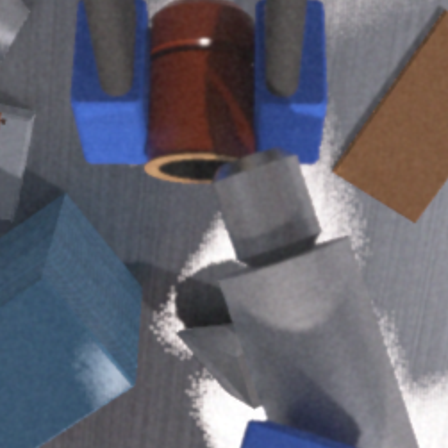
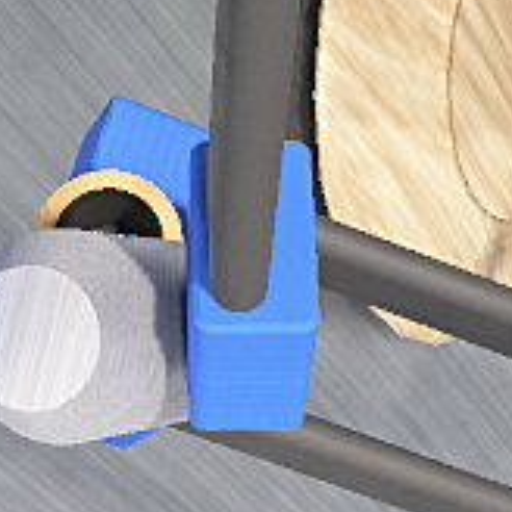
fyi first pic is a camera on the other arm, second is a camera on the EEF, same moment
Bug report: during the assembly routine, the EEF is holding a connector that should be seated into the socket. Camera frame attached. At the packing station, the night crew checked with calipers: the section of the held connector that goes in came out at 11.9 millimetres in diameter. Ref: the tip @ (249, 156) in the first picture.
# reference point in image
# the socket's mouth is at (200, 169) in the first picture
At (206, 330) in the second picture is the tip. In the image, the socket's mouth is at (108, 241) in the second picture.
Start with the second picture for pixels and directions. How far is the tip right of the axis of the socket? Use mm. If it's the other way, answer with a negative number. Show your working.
Tip at (206, 330), socket at (108, 241)
Gap along the axis ≈ 1.8 mm
Pushed straight in, it lands at (205, 334)
Its miss has a component of 101.3 px right
Scale that way ≈ 9.28 px/mm
Offset = 101.3 / 9.28 = 10.9 mm
Answer: 10.9
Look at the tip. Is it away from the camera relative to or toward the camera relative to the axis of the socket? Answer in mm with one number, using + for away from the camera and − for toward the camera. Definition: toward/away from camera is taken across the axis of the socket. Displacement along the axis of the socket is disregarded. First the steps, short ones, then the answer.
The second picture: tip at (206, 330), socket at (108, 241)
The first picture: tip at (249, 156), socket at (200, 169)
Let g be the gap along the axis, d the offset away from the second picture's camera, and s the offset to the right in the second picture
s ≈ 10.9 mm
In the second picture it looks -9.8 mm out along the axis: 0.29 g + 0.95 d - 0.09 s = -9.8
In the first picture it looks -1.7 mm out along the axis: 0.97 g + 0.07 d - 0.25 s = -1.7
Solving: g = 1.8 mm, d = -9.8 mm
Answer: -9.8
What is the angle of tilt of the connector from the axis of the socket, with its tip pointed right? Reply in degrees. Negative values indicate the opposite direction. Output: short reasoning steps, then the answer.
Tip at (206, 330)
50 mm back along its center line: (43, 338)
If it were straight, that would be at (229, 175)
The difference has a component of 178.8 px left
At about 12.33 px/mm, that's 178.8 / 12.33 = 14.5 mm
Its tail end leans asin(14.5 / 50) = 17° that way, so its tip points right
Answer: 17
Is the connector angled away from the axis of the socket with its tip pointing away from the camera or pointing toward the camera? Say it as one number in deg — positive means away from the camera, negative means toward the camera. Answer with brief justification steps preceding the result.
Tip at (206, 330)
50 mm back along its center line: (43, 338)
If it were straight, that would be at (229, 175)
The difference has a component of 155.3 px toward the camera
At about 11.9 px/mm, that's 155.3 / 11.9 = 13.1 mm
Its tail end leans asin(13.1 / 50) = 15° that way, so its tip points away from the camera
Answer: 15
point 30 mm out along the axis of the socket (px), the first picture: (198, 380)
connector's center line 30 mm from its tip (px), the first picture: (322, 372)
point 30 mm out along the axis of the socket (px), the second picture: (103, 146)
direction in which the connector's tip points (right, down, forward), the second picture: [0.32, -0.09, 0.94]
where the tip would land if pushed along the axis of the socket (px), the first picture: (249, 143)
